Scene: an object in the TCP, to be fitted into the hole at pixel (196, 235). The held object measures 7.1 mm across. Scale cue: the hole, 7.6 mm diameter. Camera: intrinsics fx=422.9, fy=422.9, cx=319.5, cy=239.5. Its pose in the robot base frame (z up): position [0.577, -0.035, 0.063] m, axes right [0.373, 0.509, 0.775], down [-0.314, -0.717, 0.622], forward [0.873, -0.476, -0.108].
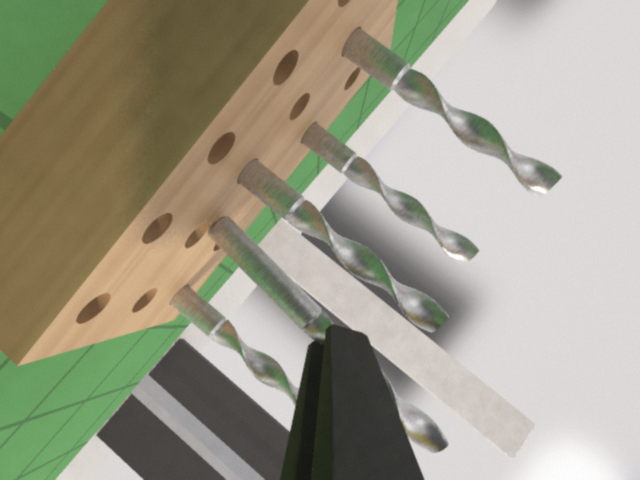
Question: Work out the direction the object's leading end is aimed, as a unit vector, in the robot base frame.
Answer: [0.03, 0.09, -1.00]
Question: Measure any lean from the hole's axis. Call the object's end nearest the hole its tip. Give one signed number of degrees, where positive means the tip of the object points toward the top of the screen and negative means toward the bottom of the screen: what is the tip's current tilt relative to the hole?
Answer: 5.3
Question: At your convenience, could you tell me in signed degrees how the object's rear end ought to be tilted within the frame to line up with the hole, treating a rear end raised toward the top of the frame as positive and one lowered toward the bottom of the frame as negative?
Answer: +5.3°
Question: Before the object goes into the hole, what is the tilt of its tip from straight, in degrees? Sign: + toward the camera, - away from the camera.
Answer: +1.7°
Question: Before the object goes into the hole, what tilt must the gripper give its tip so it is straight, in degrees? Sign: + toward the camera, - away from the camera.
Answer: -1.7°
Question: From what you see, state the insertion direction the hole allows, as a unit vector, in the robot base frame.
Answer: [0.00, 0.00, -1.00]
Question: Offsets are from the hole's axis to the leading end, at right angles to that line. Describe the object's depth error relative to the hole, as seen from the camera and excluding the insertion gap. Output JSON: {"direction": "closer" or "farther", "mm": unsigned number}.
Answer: {"direction": "farther", "mm": 4.6}
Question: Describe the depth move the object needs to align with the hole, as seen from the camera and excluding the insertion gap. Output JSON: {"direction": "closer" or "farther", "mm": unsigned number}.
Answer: {"direction": "closer", "mm": 4.6}
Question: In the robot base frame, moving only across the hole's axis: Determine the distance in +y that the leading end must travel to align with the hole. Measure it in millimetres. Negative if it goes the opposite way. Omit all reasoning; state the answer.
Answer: -1.4
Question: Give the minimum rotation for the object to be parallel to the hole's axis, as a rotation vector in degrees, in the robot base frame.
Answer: [-5, 2, 0]
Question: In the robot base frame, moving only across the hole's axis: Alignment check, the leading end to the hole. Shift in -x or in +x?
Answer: -x
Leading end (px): (217, 224)
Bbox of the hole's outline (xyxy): [184, 223, 207, 248]
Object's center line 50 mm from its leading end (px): (360, 368)
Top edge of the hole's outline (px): (207, 223)
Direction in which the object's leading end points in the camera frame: [-0.71, -0.70, 0.09]
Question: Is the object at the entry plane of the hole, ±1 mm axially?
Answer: Yes
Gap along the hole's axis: 0.4 mm
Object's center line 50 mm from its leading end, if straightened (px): (374, 354)
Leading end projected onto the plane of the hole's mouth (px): (215, 223)
